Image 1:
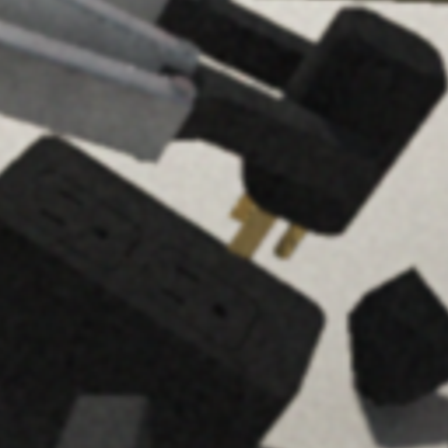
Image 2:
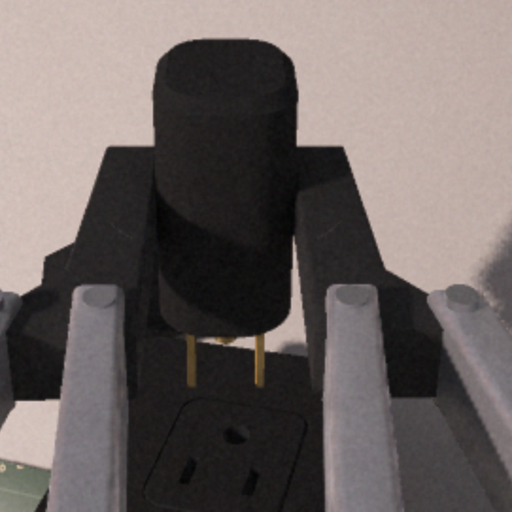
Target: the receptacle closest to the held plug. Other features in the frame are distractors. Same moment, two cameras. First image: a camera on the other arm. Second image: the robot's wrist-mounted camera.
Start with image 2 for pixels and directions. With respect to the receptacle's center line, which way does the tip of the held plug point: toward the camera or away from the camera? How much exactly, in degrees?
away, 2°
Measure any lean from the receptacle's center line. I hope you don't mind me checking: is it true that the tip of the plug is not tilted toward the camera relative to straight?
Yes
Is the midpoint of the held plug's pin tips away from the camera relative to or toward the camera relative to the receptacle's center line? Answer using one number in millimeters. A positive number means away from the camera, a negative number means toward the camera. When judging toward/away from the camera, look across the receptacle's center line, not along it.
4.7
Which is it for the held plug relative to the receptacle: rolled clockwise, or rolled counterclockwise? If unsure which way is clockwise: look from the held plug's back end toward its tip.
counterclockwise
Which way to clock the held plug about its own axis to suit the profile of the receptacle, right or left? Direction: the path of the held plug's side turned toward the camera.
left
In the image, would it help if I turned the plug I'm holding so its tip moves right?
Yes
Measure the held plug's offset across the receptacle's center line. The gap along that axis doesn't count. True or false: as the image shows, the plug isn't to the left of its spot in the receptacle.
True
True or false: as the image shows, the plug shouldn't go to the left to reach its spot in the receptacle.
False
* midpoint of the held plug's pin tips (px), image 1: [258, 245]
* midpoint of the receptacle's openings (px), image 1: [199, 296]
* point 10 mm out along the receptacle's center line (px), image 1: [219, 266]
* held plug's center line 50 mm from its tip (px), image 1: [368, 84]
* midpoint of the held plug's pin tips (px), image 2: [225, 357]
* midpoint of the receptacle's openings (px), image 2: [227, 456]
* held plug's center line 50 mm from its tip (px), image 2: [225, 131]
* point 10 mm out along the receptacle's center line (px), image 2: [224, 416]
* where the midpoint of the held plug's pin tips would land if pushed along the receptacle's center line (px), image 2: [232, 438]
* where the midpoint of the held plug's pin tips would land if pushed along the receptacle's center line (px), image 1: [216, 306]
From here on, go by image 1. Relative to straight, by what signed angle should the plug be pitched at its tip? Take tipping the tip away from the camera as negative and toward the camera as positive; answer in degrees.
+4°
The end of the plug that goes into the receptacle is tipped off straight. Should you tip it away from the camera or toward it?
toward
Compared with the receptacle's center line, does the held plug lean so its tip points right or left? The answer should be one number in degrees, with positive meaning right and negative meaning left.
0
